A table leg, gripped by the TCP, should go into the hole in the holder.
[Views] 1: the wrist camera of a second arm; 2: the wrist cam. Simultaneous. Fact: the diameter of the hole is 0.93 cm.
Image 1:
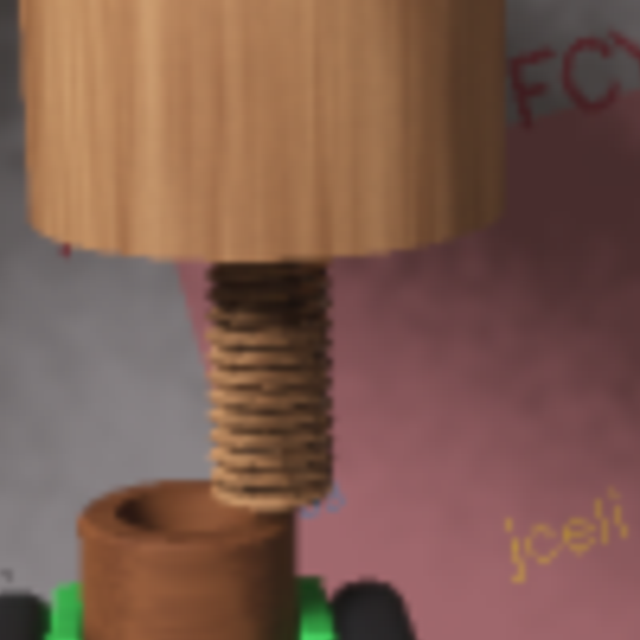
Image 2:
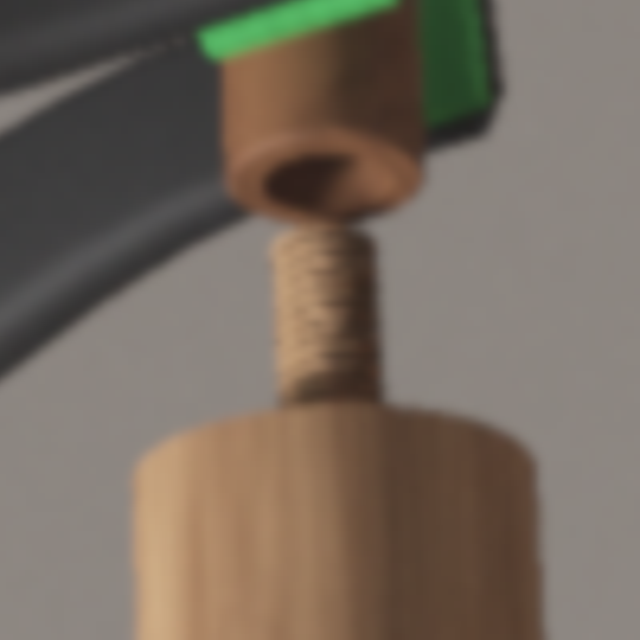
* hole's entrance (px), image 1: (187, 509)
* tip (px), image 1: (272, 493)
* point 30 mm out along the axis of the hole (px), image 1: (170, 35)
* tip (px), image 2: (325, 246)
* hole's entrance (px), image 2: (326, 184)
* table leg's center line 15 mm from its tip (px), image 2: (333, 442)
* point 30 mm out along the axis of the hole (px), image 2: (344, 591)
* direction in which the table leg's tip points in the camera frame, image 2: [-0.04, -0.98, 0.18]
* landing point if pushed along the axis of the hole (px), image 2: (324, 223)
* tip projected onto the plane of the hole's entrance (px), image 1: (273, 519)
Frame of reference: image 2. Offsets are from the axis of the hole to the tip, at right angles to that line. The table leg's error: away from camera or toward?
Away from the camera.
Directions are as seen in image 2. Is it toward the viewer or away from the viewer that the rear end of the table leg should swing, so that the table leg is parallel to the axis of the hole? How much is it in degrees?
0°
